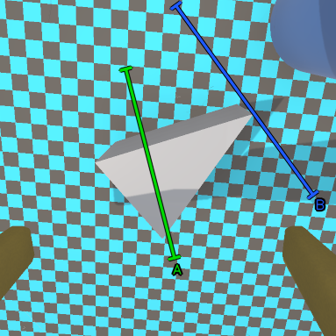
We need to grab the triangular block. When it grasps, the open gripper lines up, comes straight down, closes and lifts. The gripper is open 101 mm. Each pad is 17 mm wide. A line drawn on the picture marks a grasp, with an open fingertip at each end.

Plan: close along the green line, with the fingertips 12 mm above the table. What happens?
It's held firmly, and lifts cleanly.
